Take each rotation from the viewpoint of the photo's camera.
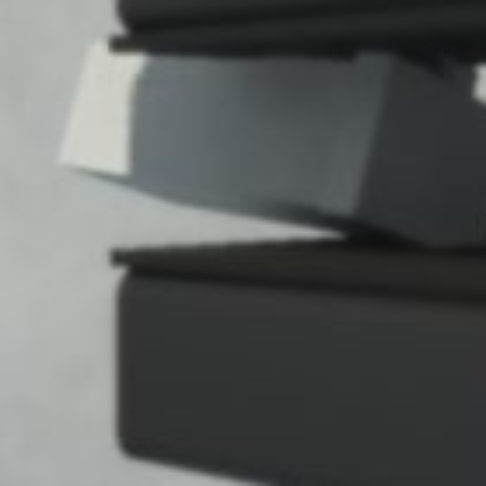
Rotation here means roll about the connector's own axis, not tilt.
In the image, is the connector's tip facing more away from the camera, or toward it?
Away
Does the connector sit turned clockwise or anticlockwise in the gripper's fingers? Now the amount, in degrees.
Clockwise, 16 degrees
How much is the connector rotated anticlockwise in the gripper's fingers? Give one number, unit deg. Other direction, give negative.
-16
